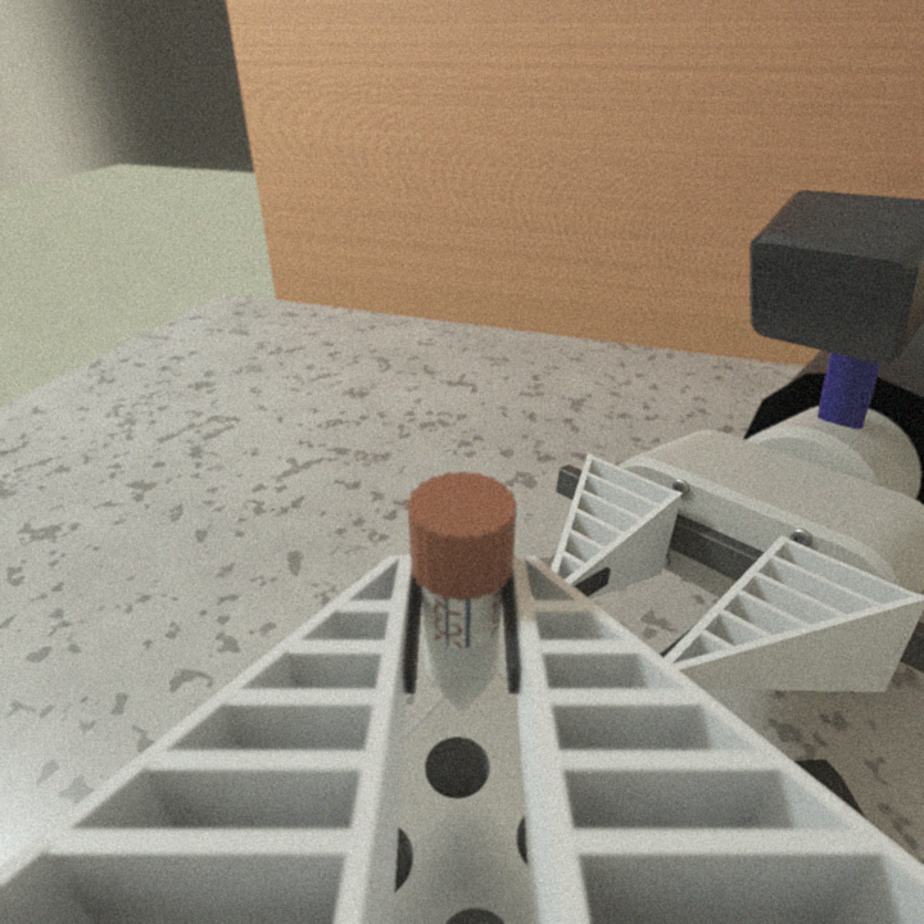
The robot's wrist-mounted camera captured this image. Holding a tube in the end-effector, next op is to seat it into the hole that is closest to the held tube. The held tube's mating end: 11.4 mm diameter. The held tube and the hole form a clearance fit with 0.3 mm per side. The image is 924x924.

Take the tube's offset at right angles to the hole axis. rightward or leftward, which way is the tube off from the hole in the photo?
rightward
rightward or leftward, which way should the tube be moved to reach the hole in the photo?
leftward
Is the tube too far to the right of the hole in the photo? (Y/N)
Y
